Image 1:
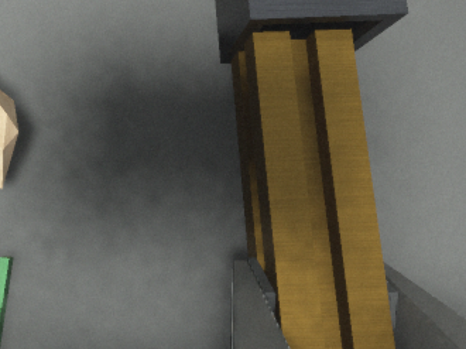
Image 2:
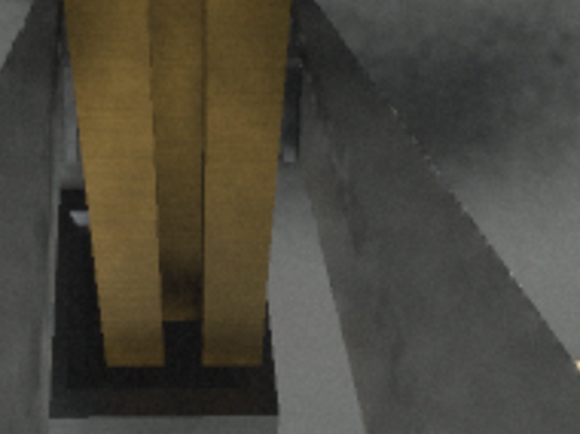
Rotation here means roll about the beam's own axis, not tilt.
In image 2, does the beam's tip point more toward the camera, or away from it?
away

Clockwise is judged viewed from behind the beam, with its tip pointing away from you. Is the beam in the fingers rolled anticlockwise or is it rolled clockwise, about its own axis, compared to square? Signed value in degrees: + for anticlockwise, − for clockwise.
-0.9
